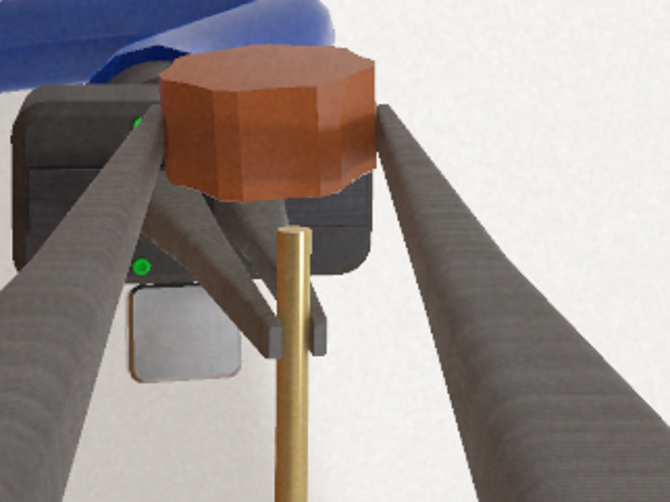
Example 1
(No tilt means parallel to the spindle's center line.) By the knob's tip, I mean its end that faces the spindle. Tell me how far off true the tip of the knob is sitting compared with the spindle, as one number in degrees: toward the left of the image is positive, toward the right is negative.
-3°
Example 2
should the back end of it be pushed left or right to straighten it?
right
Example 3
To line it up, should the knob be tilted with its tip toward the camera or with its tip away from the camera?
Tilt it 11° with its tip toward the camera.
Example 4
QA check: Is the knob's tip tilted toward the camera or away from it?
The tip is tilted 11° away from the camera.
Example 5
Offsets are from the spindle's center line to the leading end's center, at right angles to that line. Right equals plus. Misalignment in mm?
-3.8 mm
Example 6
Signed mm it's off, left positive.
3.8 mm
